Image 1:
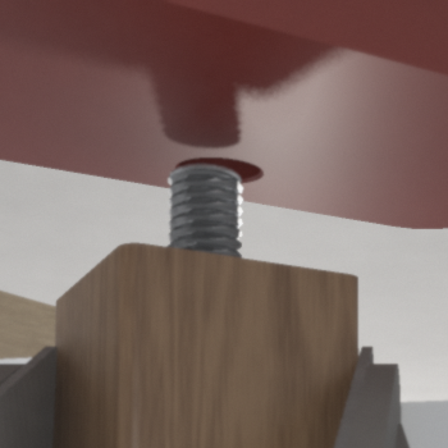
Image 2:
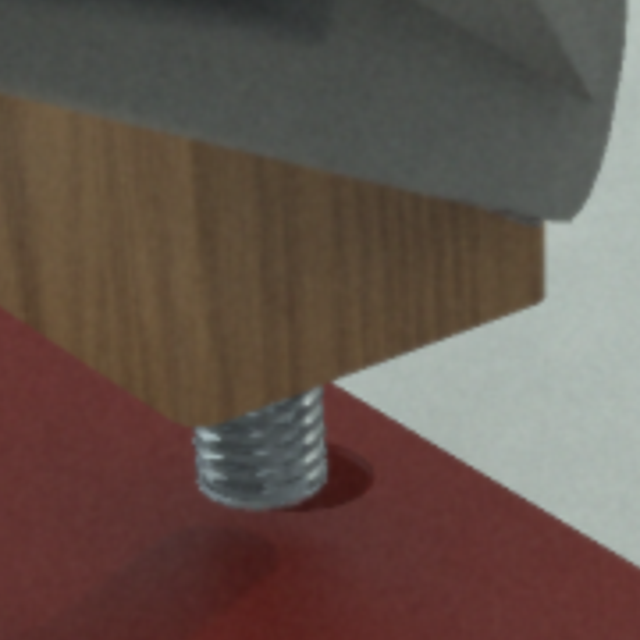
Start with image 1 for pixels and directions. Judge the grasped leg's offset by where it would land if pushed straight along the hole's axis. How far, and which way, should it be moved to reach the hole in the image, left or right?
2.0 mm right

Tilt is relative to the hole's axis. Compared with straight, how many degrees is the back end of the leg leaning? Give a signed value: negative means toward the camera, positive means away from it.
-4°

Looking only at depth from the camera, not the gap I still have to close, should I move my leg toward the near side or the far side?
Toward the far side.

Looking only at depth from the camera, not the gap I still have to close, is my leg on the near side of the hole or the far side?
It's on the near side.
